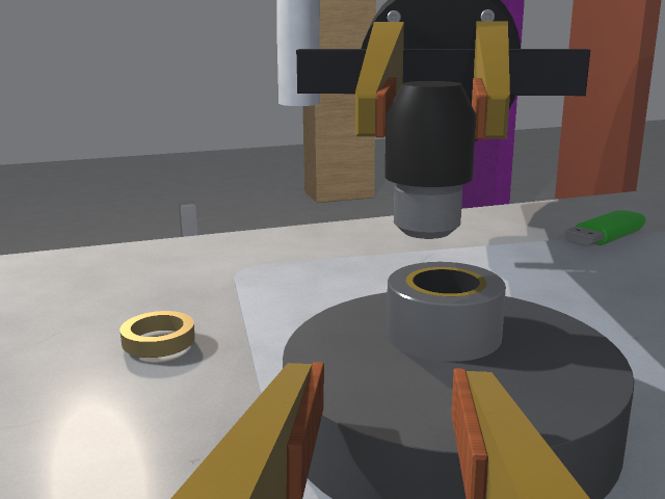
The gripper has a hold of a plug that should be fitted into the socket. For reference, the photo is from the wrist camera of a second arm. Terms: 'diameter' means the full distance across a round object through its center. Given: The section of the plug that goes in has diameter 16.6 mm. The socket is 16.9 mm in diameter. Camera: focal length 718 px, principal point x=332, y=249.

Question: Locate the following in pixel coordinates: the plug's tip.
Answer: x=426, y=231
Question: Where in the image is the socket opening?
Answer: x=446, y=281
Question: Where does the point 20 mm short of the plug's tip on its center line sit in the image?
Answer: x=429, y=152
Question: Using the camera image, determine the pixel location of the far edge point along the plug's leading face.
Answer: x=427, y=225
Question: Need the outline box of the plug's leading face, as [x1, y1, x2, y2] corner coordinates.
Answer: [403, 225, 449, 238]
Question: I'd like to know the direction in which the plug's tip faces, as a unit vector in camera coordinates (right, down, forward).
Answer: [0.01, 0.95, 0.32]
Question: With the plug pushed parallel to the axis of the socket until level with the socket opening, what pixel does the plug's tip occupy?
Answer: x=424, y=280
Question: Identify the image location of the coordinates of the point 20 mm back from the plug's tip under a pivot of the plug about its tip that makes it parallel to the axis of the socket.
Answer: x=429, y=152
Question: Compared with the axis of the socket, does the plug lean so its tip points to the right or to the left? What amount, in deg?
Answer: 0.0°
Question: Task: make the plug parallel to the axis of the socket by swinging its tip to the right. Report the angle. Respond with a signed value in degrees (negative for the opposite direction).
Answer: 0.0
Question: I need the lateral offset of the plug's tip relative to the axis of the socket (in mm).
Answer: 5
